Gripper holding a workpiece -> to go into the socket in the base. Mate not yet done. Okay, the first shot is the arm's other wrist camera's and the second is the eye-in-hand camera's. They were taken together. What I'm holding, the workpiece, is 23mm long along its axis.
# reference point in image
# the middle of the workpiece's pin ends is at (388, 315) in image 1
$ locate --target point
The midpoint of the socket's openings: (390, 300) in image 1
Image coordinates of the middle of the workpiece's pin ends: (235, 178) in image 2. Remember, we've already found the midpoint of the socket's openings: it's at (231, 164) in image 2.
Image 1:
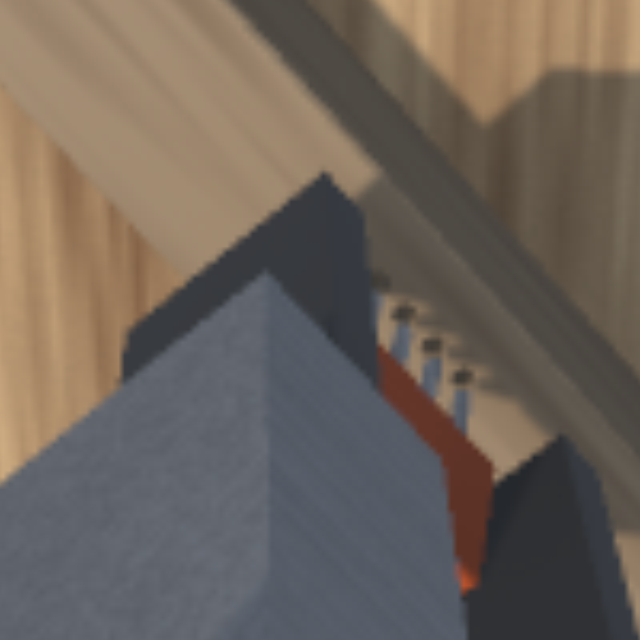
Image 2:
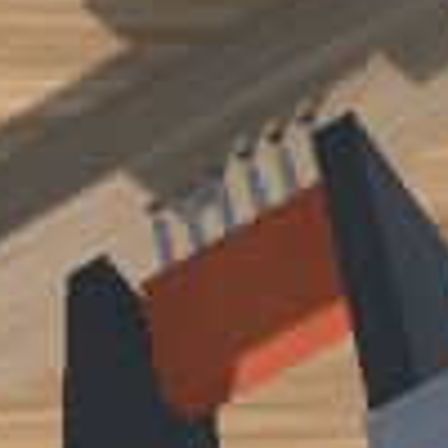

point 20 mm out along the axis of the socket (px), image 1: (356, 451)
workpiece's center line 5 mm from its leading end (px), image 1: (380, 351)
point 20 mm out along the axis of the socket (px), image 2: (271, 313)
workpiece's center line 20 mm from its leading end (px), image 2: (276, 330)
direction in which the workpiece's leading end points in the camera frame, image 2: [-0.17, -0.60, 0.78]
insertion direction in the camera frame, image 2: [-0.17, -0.61, 0.78]
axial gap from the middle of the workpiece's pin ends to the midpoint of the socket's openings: 2.2 mm
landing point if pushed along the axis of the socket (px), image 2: (231, 163)
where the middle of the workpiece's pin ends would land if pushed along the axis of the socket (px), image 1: (392, 300)
